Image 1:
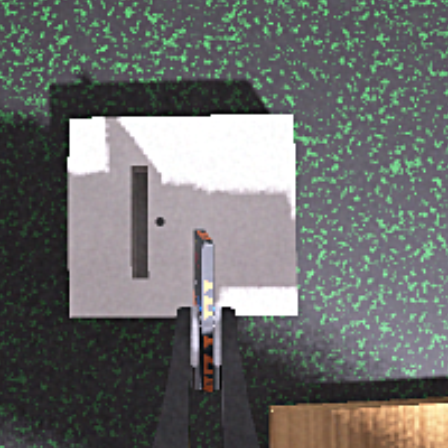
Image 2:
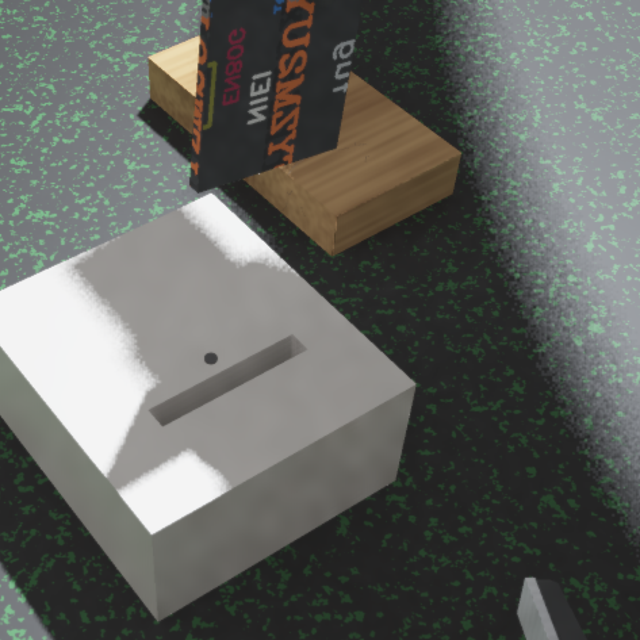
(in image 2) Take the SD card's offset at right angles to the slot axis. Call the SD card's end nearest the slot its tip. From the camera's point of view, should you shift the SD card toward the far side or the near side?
The near side

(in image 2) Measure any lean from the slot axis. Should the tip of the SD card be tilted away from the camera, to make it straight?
Yes

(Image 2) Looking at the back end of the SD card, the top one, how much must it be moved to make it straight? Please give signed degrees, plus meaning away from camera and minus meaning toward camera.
-7°

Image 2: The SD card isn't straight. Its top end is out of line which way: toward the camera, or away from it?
away

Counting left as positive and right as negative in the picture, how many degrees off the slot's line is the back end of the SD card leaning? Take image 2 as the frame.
-4°

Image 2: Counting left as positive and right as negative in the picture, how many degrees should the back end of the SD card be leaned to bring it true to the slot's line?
4°

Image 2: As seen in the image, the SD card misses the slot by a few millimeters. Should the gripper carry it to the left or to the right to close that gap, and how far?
To the left, 4.0 mm

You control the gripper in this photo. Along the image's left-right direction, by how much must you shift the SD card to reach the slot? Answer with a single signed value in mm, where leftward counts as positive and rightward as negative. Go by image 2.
+4.0 mm

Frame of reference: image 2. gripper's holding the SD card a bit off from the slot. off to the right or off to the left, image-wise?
to the right
